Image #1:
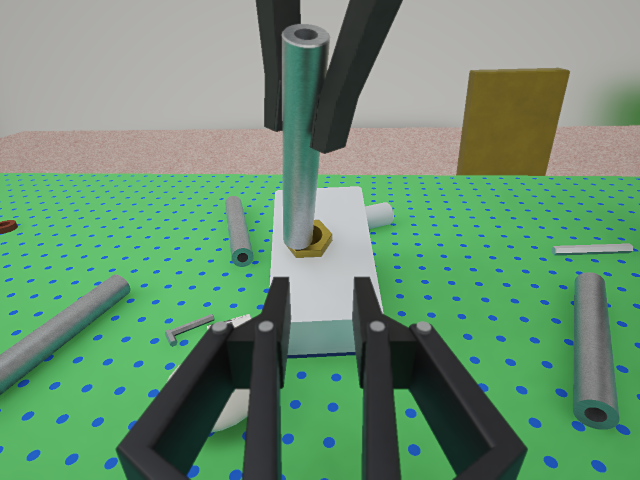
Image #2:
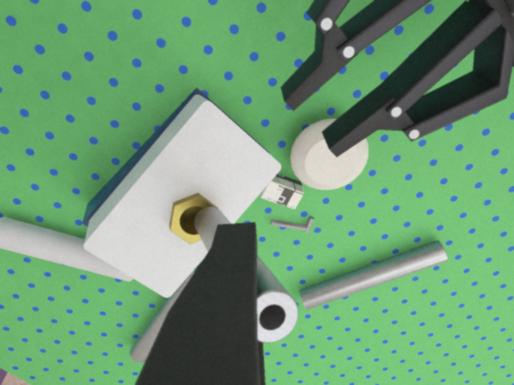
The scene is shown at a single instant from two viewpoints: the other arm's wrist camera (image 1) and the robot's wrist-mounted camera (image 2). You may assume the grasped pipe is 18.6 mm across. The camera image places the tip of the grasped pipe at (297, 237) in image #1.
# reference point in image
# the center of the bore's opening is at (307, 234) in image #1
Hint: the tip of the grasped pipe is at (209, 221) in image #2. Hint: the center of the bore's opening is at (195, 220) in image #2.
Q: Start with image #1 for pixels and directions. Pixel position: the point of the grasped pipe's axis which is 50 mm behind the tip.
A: (300, 179)

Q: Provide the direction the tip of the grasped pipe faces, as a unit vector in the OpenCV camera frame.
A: [-0.07, 0.62, 0.78]

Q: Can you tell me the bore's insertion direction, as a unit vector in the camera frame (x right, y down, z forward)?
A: [0.02, 0.69, 0.73]

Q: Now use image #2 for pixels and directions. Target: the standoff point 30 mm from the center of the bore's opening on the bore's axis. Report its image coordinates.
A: (202, 240)

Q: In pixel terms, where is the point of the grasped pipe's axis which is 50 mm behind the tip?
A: (226, 246)

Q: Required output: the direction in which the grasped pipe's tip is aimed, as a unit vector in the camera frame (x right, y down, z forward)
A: [-0.27, -0.19, 0.94]

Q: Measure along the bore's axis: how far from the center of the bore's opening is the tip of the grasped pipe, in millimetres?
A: 3.6 mm

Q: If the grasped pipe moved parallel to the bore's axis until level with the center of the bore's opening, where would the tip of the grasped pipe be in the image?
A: (208, 219)

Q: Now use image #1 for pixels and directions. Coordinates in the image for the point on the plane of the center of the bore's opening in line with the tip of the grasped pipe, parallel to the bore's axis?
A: (298, 241)

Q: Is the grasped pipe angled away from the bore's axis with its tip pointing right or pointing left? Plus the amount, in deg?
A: Left, 5 degrees

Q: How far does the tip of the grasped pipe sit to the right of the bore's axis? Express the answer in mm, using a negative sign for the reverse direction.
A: -6.5

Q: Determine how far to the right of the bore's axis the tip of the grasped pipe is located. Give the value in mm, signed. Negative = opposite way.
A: -6.5

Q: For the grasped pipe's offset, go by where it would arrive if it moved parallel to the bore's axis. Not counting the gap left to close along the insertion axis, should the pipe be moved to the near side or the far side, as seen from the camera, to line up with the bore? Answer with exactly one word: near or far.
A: far

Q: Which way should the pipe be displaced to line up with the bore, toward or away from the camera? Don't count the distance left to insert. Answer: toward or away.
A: away

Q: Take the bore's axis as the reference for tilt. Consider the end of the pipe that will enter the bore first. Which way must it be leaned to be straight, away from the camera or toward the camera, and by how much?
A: Toward the camera, 5°
